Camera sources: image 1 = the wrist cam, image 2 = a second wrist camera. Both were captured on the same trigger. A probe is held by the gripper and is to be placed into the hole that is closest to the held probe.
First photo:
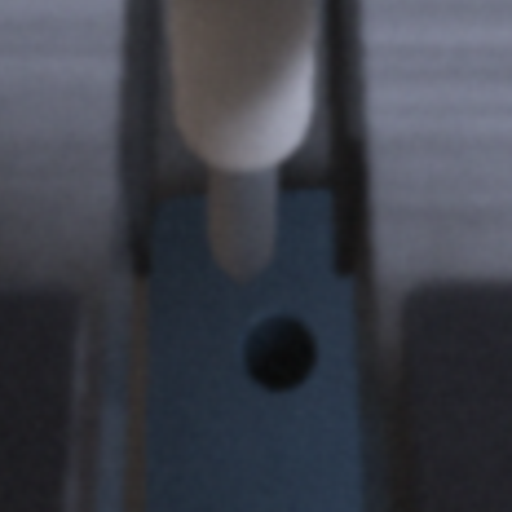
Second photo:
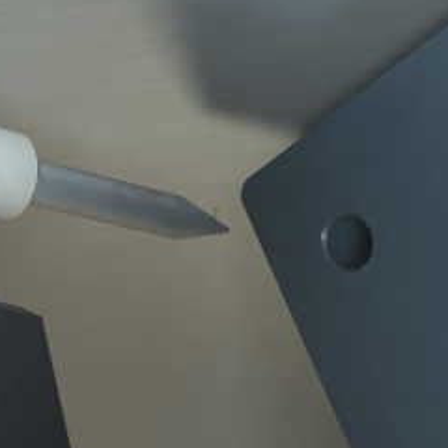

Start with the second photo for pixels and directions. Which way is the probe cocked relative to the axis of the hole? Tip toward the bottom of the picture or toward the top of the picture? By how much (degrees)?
down, 2°
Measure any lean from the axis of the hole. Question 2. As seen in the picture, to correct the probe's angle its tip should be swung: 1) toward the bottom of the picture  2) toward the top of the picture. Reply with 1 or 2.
2
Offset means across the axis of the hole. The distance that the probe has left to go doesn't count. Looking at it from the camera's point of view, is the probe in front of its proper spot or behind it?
behind
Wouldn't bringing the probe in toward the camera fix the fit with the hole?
Yes
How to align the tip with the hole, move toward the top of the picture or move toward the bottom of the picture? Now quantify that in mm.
up, 1.7 mm
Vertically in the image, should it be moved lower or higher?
Higher
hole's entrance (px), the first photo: (277, 350)
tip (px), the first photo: (242, 281)
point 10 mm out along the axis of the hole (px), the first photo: (275, 311)
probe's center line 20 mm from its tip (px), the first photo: (242, 183)
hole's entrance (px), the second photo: (346, 241)
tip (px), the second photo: (226, 230)
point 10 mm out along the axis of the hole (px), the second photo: (287, 229)
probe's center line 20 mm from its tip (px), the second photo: (101, 198)
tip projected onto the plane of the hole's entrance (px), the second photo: (330, 252)
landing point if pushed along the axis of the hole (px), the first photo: (249, 351)
